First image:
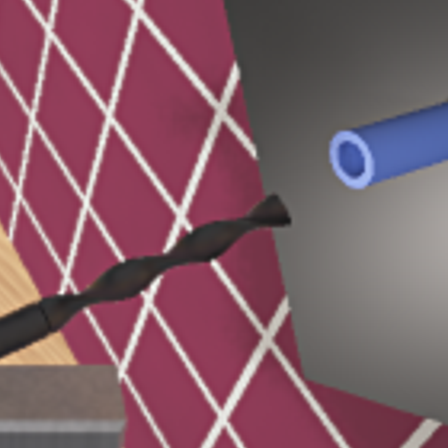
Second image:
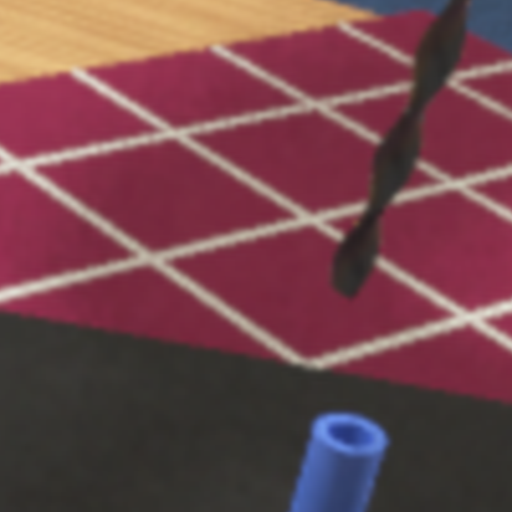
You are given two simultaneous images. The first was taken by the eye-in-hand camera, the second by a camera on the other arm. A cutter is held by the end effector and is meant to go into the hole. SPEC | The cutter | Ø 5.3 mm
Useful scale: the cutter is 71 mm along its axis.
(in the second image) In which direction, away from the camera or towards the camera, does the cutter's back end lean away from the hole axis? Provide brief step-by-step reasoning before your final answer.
If it were straight, the cutter would be seen about 64° from end-on
It's seen about 74° from end-on
Its back end leans 74 - 64 = 10° away from the camera, so its leading end points towards the camera
Final answer: away
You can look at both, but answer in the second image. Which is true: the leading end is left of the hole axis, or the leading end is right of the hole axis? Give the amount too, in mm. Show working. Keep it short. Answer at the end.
Leading end at (341, 290), hole at (350, 434)
Gap along the axis ≈ 18.7 mm
Pushed straight in, it lands at (306, 415)
Its miss has a component of 47.6 px left
Scale that way ≈ 7.77 px/mm
Offset = 47.6 / 7.77 = 6.1 mm
Final answer: 6.1 mm left
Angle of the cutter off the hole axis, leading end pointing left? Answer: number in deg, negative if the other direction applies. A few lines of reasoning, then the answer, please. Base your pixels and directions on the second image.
Leading end at (341, 290)
30 mm back along its center line: (435, 59)
If it were straight, that would be at (405, 63)
The difference has a component of 27.3 px right
At about 8.69 px/mm, that's 27.3 / 8.69 = 3.1 mm
Its back end leans asin(3.1 / 30) = 6° that way, so its leading end points left
Final answer: +6
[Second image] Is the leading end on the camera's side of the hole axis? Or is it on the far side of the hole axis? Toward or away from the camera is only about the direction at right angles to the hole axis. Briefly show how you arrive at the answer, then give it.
The second image: leading end at (341, 290), hole at (350, 434)
The first image: leading end at (282, 208), hole at (351, 159)
Let g be the gap along the axis, d the offset away from the second image's camera, and s the offset to the right in the second image
s ≈ -6.1 mm
In the second image it looks 17.1 mm out along the axis: 0.86 g + 0.5 d + 0.01 s = 17.1
In the first image it looks 3.9 mm across the axis (down is positive): 0.94 d - 0.35 s = 3.9
Solving: g = 18.9 mm, d = 1.9 mm
Final answer: far side
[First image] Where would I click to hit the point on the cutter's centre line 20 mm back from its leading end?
(163, 262)
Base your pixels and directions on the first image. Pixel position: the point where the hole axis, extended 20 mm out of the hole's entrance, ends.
(247, 190)
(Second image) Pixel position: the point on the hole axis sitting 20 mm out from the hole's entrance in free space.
(390, 299)
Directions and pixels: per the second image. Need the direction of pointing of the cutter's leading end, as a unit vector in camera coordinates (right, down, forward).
[-0.26, 0.84, 0.48]
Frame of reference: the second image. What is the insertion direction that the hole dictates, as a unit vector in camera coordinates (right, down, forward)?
[-0.11, 0.79, 0.60]
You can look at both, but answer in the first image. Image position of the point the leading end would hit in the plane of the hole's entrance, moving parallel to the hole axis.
(381, 177)
